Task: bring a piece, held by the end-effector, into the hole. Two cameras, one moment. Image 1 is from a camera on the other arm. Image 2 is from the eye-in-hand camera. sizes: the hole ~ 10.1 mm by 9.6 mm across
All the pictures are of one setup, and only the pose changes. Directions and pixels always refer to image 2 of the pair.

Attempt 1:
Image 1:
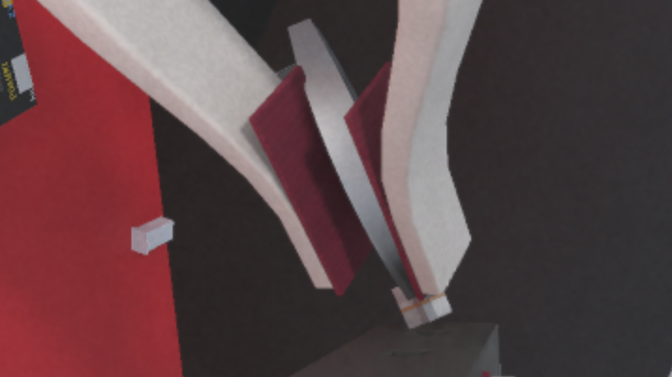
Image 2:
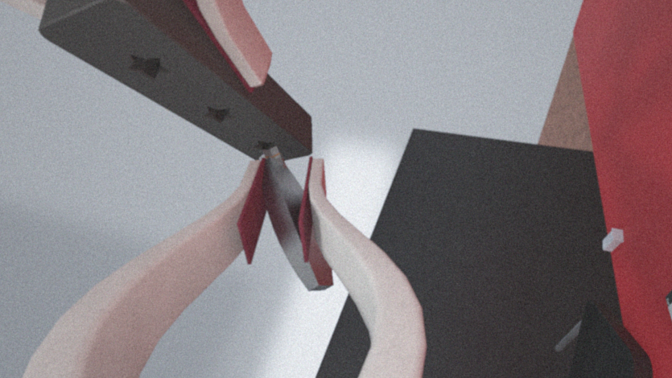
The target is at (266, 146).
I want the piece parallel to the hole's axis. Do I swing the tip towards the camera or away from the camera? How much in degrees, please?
towards, 12°

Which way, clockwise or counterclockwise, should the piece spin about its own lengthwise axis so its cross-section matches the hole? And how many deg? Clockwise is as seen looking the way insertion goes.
clockwise, 4°

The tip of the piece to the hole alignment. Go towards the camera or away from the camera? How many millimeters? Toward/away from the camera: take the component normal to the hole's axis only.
towards, 1.4 mm
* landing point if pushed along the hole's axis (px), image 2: (269, 148)

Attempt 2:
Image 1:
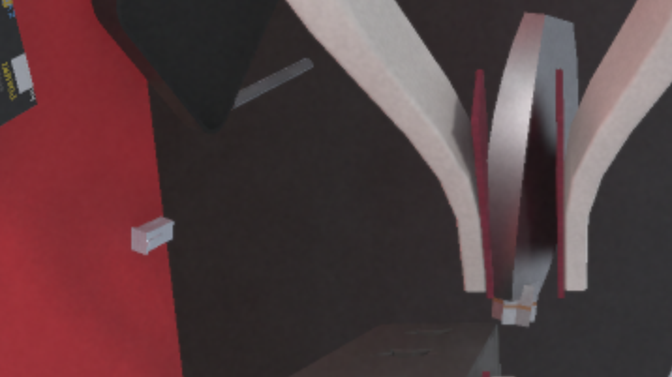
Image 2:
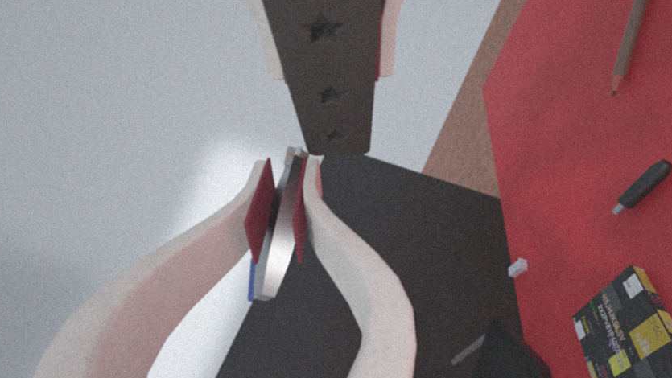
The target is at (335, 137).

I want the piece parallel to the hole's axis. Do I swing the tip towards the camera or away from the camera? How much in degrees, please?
towards, 7°

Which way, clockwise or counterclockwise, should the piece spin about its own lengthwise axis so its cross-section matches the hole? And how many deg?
counterclockwise, 28°

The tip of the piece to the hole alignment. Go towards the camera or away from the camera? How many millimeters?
towards, 10.0 mm
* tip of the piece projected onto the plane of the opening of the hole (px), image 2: (297, 148)
